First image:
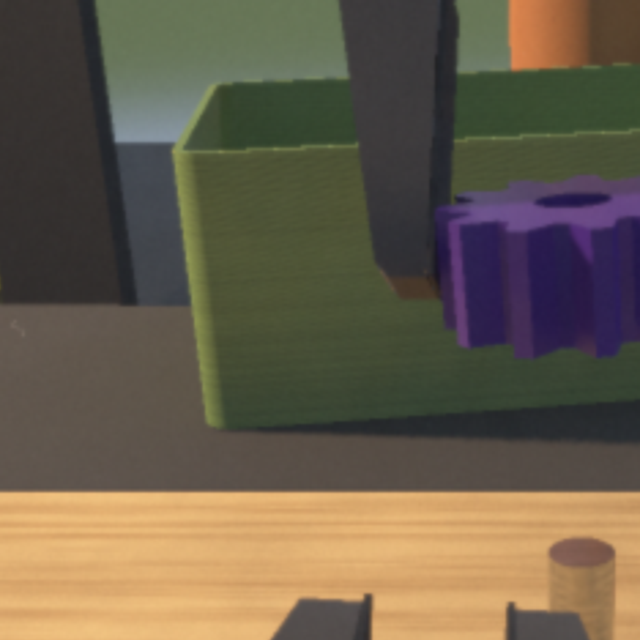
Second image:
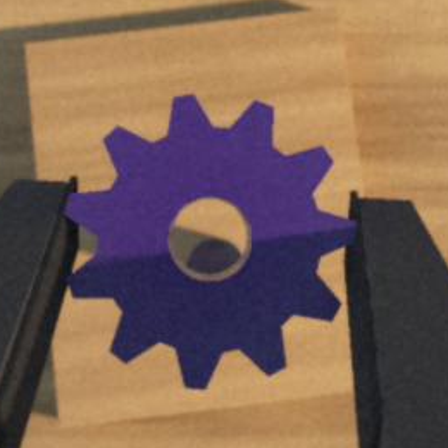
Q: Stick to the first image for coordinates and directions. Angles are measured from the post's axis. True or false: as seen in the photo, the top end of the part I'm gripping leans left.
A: True
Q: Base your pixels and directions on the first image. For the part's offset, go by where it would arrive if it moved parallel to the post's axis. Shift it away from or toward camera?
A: Away
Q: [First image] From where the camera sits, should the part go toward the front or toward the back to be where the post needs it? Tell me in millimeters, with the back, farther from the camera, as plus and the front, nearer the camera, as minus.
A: +5 mm
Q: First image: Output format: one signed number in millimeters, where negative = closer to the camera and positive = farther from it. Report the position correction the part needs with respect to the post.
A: 5
